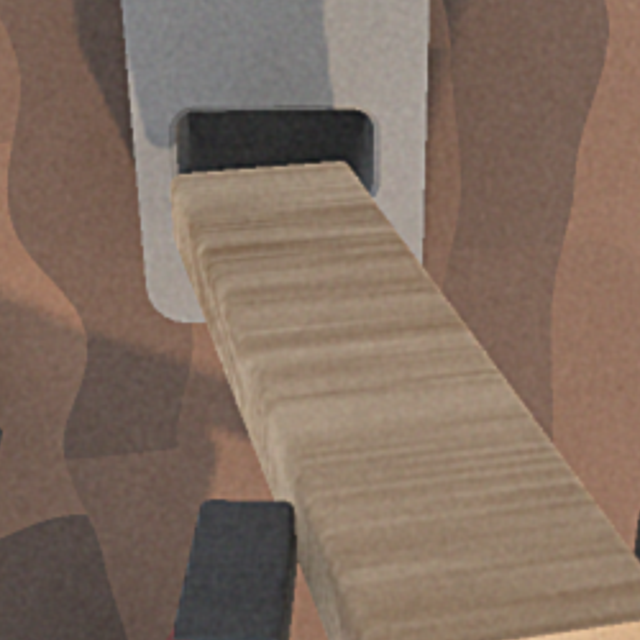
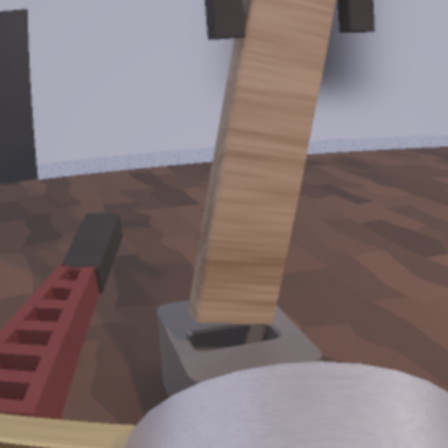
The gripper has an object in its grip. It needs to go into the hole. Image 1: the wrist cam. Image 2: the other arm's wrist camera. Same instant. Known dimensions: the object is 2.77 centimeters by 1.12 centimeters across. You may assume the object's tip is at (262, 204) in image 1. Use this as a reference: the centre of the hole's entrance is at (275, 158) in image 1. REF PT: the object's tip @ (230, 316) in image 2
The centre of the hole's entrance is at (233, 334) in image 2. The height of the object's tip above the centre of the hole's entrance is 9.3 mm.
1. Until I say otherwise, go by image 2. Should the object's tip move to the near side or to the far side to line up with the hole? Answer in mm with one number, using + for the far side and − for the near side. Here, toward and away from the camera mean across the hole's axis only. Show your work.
Image 2: tip at (230, 316), hole at (233, 334)
Image 1: tip at (262, 204), hole at (275, 158)
Let g be the gap along the axis, d the offset away from image 2's camera, and s the offset to the right in image 2
s ≈ -0.8 mm
In image 2 it looks 6.2 mm out along the axis: 0.89 g + 0.46 d = 6.2
In image 1 it looks 6.8 mm out along the axis: 0.31 g - 0.92 d + 0.25 s = 6.8
Solving: g = 9.3 mm, d = -4.5 mm
Answer: 4.5

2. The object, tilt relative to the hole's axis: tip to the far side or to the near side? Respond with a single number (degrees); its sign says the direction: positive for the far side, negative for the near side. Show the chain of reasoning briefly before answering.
If it were straight, the object would be seen about 64° from end-on
It's seen about 68° from end-on
Its back end leans 68 - 64 = 4° to the far side, so its tip points to the near side
Answer: -4

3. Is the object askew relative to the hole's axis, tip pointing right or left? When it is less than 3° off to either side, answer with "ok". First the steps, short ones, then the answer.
Tip at (230, 316)
50 mm back along its center line: (257, 170)
If it were straight, that would be at (227, 169)
The difference has a component of 30.0 px right
At about 3.21 px/mm, that's 30.0 / 3.21 = 9.3 mm
Its back end leans asin(9.3 / 50) = 11° that way, so its tip points left
Answer: Left

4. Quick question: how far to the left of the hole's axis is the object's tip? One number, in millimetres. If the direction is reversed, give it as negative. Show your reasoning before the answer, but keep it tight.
Tip at (230, 316), hole at (233, 334)
Gap along the axis ≈ 9.3 mm
Pushed straight in, it lands at (231, 340)
Its miss has a component of 2.4 px left
Scale that way ≈ 2.88 px/mm
Offset = 2.4 / 2.88 = 0.8 mm
Answer: 0.8
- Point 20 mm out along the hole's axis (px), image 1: (275, 202)
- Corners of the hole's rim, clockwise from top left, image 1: (173, 113), (374, 110), (374, 201), (179, 204)
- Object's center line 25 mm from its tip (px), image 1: (295, 265)
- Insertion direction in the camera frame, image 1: [-0.04, -0.56, 0.82]
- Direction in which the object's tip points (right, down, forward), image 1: [-0.24, -0.55, 0.80]
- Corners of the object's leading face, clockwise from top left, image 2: (187, 308), (262, 311), (274, 324), (195, 322)
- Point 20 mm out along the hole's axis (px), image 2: (232, 282)
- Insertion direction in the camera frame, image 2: [0.01, 0.95, 0.33]
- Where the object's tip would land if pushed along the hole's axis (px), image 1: (262, 183)
